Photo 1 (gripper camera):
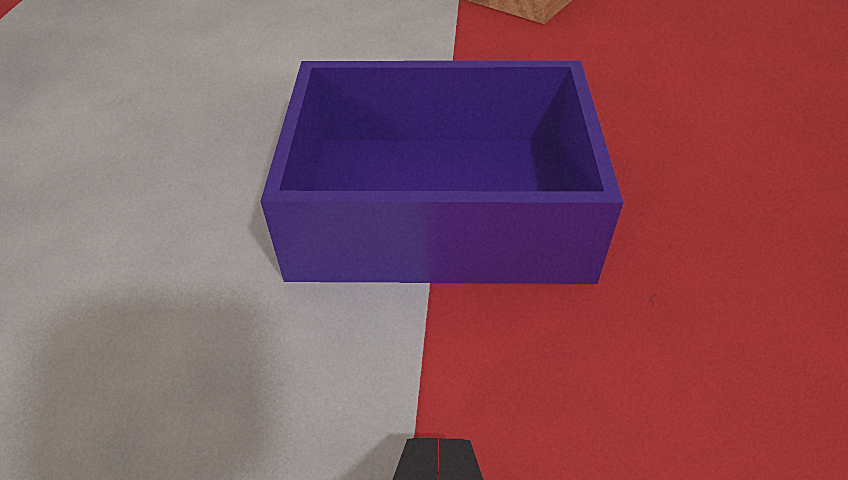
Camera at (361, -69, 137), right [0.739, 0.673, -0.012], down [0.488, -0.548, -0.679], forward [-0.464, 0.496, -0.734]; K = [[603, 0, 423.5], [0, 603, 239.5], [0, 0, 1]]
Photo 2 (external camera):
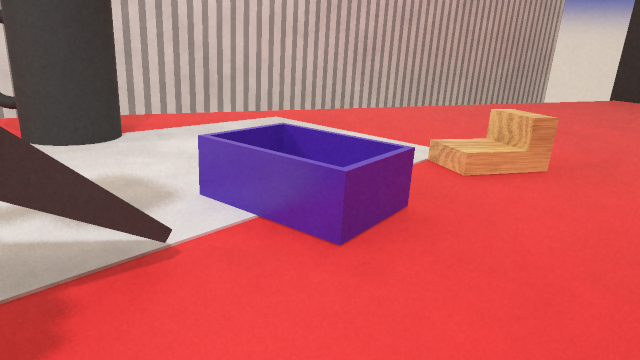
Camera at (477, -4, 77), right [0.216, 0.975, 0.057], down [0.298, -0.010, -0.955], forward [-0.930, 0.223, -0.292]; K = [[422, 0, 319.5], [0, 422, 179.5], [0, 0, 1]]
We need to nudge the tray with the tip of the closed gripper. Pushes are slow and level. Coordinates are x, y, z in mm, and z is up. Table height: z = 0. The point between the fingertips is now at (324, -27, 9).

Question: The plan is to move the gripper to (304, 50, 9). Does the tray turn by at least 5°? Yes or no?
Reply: Yes
